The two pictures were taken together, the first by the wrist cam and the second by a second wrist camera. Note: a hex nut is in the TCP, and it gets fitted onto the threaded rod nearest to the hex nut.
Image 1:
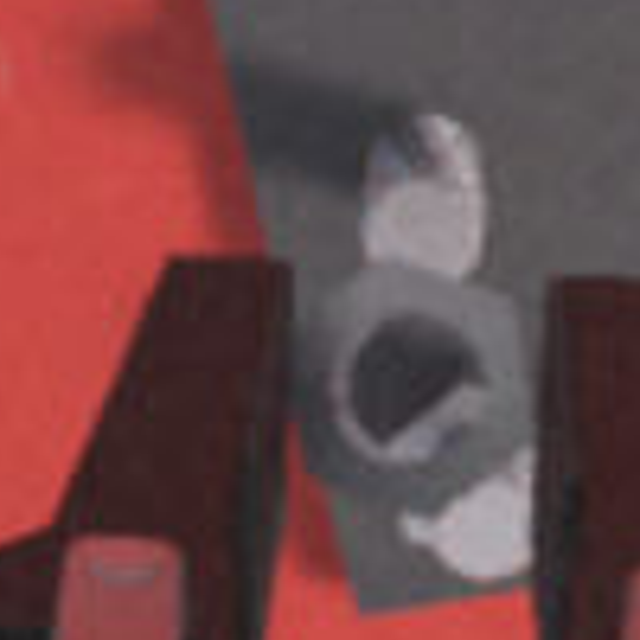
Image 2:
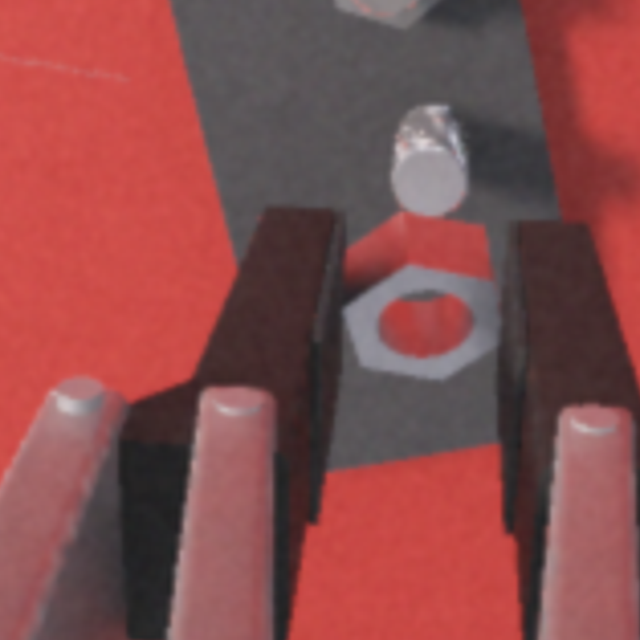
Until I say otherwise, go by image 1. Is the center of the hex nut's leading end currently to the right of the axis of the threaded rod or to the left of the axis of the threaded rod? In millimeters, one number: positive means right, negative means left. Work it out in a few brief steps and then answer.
Leading end at [421, 387], threaded rod at [421, 237]
Gap along the axis ≈ 36.3 mm
Pushed straight on, it lands at [428, 242]
Its miss has a component of 7.2 px right
Scale that way ≈ 10.19 px/mm
Offset = 7.2 / 10.19 = 0.7 mm
Final answer: 0.7
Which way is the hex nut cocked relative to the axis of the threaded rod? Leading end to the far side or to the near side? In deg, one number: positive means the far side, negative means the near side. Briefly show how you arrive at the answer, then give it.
Leading end at [421, 387]
10 mm back along its center line: [408, 388]
If it were straight, that would be at [419, 435]
The difference has a component of 42.3 px to the near side
At about 11.3 px/mm, that's 42.3 / 11.3 = 3.7 mm
Its back end leans asin(3.7 / 10) = 22° that way, so its leading end points to the far side
Final answer: 22
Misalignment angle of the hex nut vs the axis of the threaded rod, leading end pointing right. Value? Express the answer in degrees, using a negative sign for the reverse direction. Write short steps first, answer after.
Leading end at [421, 387]
10 mm back along its center line: [408, 388]
If it were straight, that would be at [419, 435]
The difference has a component of 13.5 px left
At about 12.34 px/mm, that's 13.5 / 12.34 = 1.1 mm
Its back end leans asin(1.1 / 10) = 6° that way, so its leading end points right
Final answer: 6
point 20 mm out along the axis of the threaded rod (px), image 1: [417, 311]
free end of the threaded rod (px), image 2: [429, 182]
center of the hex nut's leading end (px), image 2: [419, 269]
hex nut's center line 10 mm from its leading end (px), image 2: [425, 323]
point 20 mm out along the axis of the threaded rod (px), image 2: [427, 228]
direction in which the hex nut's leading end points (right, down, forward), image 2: [-0.11, -0.68, 0.73]
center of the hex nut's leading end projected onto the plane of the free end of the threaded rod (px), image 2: [425, 179]
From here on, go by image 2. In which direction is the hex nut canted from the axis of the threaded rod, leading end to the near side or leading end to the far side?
near side
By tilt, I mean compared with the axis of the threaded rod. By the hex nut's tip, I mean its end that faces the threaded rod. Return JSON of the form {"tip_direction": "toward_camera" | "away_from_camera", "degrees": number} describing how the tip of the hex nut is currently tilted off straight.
{"tip_direction": "toward_camera", "degrees": 22}
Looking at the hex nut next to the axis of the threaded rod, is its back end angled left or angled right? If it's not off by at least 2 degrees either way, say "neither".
right
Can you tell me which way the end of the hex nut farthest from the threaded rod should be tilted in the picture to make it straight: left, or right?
Left
